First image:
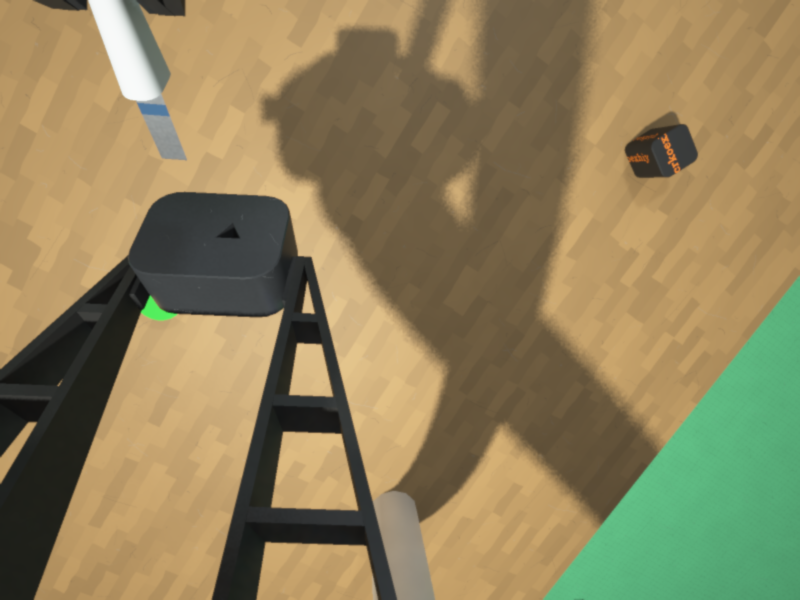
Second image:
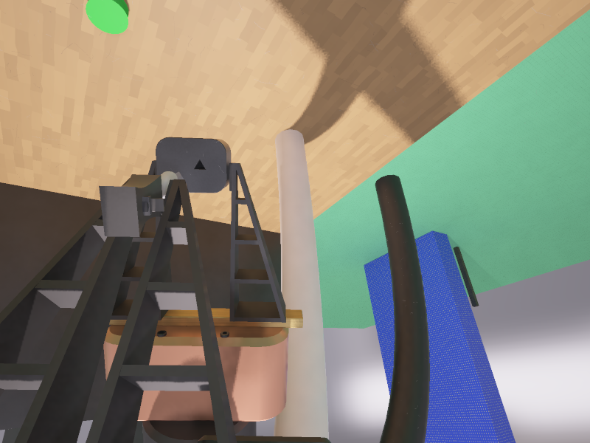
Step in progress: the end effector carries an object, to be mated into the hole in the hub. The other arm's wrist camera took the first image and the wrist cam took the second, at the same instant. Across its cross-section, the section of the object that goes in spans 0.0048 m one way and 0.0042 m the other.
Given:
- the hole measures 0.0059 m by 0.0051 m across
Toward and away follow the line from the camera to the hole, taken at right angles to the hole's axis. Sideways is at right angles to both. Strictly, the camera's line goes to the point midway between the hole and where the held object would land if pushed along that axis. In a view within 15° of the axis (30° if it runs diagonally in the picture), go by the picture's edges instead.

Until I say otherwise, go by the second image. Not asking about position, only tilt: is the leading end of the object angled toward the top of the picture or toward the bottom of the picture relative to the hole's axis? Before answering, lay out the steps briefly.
Leading end at (179, 177)
50 mm back along its center line: (135, 202)
If it were straight, that would be at (129, 195)
The difference has a component of 7.4 px toward the bottom of the picture
At about 3.36 px/mm, that's 7.4 / 3.36 = 2.2 mm
Its rear end leans asin(2.2 / 50) = 3° that way, so its leading end points toward the top of the picture
=> Up

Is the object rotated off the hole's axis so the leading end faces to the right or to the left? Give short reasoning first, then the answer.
Leading end at (179, 177)
50 mm back along its center line: (135, 202)
If it were straight, that would be at (129, 195)
The difference has a component of 4.9 px to the right
At about 3.42 px/mm, that's 4.9 / 3.42 = 1.4 mm
Its rear end leans asin(1.4 / 50) = 2° that way, so its leading end points to the left
=> Left

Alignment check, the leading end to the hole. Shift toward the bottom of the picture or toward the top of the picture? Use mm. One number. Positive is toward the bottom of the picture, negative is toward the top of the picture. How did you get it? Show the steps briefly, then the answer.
Leading end at (179, 177), hole at (199, 165)
Gap along the axis ≈ 25.2 mm
Pushed straight in, it lands at (194, 172)
Its miss has a component of 6.8 px toward the bottom of the picture
Scale that way ≈ 1.99 px/mm
Offset = 6.8 / 1.99 = 3.4 mm
=> -3.4
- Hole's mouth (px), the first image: (229, 232)
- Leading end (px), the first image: (176, 154)
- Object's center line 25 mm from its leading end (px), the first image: (121, 20)
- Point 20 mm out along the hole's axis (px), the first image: (204, 165)
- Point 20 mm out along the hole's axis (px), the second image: (189, 169)
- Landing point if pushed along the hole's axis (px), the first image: (213, 242)

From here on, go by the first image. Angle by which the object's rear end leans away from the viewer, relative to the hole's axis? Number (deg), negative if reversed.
-3
